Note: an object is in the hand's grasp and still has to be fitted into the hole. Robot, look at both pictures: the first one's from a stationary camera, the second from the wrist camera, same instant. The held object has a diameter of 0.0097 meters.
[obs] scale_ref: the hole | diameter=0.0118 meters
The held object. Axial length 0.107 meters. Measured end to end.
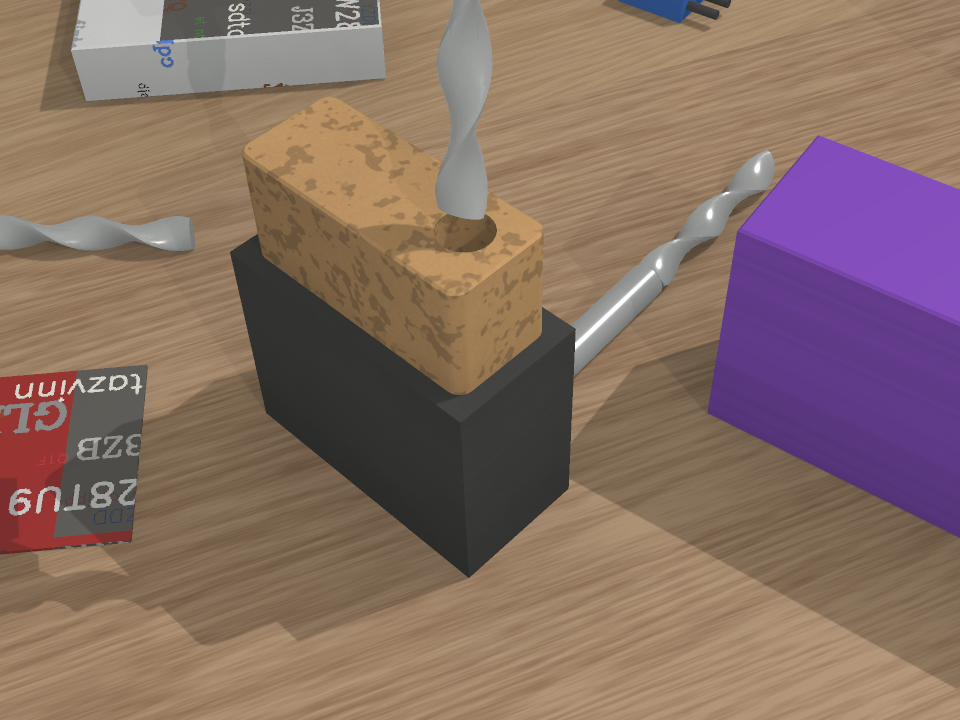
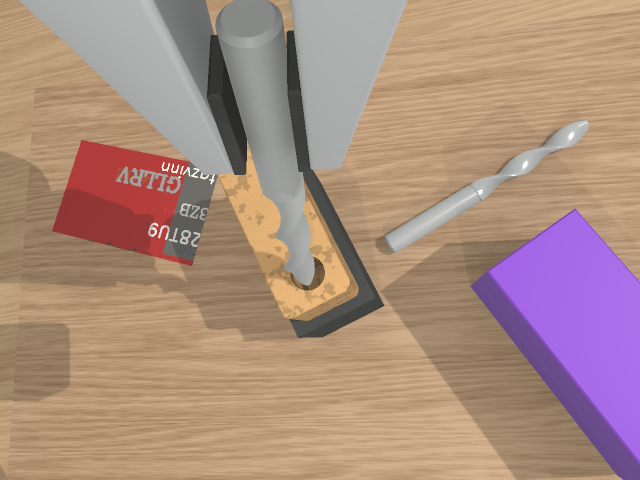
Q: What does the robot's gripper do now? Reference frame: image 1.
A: Swing the object's tail end 3.6° left and 15.1° toward the camera, pivoting on its leading end. Move the object 0.1 cm away from the camera. Then push it straight in.
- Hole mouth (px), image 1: x=465, y=230
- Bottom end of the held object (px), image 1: x=460, y=211
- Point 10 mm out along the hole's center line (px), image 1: x=463, y=190
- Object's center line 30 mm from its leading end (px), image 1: x=464, y=54
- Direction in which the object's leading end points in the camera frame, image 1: [-0.03, 0.84, 0.55]
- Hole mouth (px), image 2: x=307, y=273
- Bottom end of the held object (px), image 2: x=300, y=273
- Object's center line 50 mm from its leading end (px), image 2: x=286, y=203
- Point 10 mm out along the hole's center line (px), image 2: x=301, y=269
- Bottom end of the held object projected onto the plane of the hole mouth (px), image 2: x=304, y=275
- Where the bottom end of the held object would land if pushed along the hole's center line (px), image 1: x=461, y=235
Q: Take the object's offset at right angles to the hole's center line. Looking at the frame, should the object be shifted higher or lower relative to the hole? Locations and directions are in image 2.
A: Higher
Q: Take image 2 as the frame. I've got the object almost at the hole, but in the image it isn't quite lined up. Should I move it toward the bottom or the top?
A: top
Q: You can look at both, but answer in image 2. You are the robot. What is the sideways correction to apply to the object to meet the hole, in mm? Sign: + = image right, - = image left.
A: +1 mm
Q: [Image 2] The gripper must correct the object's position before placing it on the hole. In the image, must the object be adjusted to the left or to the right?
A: To the right
